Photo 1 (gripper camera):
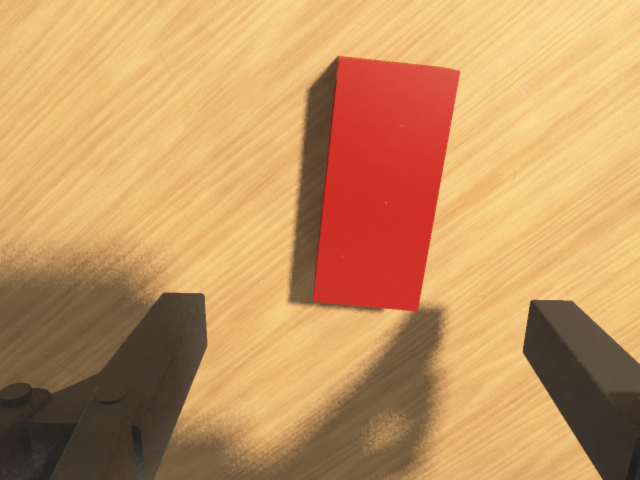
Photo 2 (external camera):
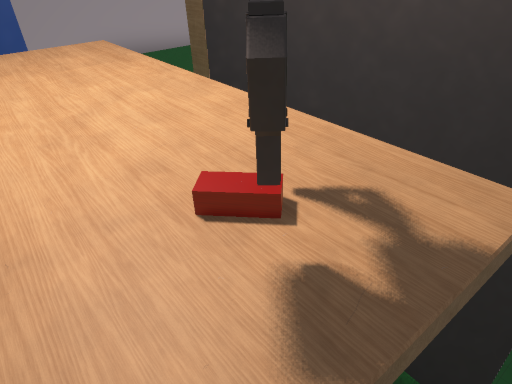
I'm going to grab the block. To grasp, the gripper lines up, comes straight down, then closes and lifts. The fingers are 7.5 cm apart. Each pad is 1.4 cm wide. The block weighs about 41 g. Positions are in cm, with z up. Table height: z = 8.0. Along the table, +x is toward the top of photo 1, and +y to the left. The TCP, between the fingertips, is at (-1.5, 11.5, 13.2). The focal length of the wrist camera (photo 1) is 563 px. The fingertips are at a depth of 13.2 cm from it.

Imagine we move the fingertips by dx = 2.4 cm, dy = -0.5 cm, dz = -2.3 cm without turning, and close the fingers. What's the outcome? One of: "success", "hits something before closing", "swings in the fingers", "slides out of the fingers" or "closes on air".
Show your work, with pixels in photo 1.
Open fingertips: (238, 196) and (527, 202)
Their height above the table: 2.8 cm
Way in: clear.
Between the pads: nothing. They close 0.6 cm short of it.
Answer: closes on air
